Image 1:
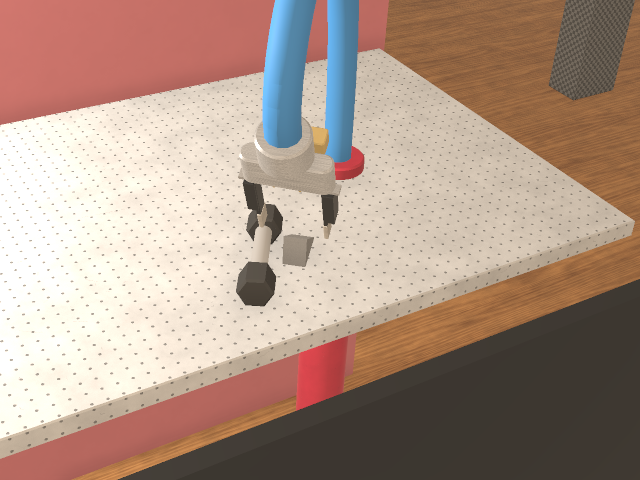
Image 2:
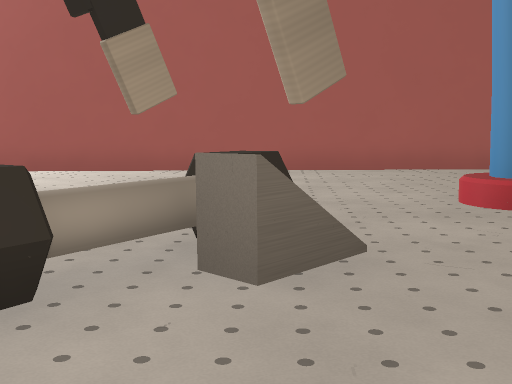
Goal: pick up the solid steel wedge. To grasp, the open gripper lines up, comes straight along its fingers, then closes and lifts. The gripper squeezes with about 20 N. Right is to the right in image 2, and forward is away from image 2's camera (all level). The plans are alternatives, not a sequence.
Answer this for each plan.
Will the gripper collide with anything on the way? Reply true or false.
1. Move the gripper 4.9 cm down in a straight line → true
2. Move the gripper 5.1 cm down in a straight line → true
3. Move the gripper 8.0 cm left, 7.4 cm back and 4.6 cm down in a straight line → true
